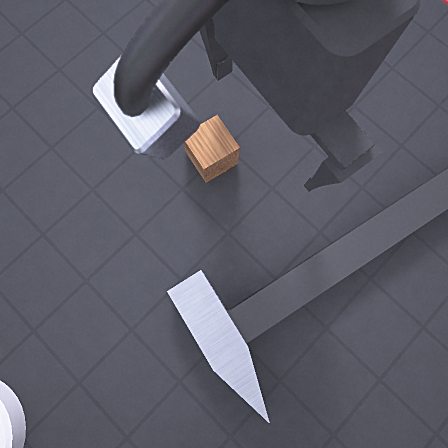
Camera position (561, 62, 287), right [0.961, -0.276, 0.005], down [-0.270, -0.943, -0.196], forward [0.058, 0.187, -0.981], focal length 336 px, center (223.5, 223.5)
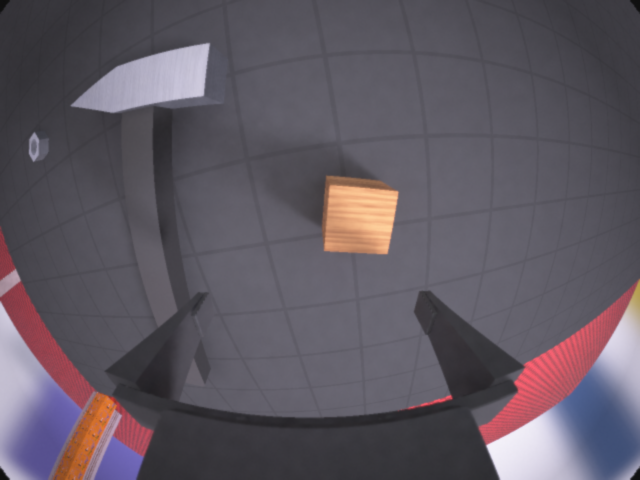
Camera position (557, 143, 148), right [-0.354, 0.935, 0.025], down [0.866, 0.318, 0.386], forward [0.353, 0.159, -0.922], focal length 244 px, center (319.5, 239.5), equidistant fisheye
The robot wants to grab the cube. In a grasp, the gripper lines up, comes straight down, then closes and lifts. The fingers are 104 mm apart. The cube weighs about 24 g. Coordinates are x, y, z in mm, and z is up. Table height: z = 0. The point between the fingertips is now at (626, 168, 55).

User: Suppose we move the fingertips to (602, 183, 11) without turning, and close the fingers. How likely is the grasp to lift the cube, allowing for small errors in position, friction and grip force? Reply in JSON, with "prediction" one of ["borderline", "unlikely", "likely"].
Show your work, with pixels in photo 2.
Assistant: Open fingertips: (264, 237) and (426, 237)
Their height above the table: 11 mm
Way in: clear.
The fingers overlap it by 23 mm from their tips.
Width at the pads: 34 mm
Once gripped, the pads press on it head-on.
Weight: about 24 g
Center of mass: (355, 212), 16 mm horizontally from the middle of where it's gripped
The pads can hold that.
Answer: {"prediction": "likely"}

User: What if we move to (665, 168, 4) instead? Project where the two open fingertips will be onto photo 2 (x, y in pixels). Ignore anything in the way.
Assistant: (228, 300) and (366, 300)

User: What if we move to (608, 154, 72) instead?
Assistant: (174, 284) and (425, 285)
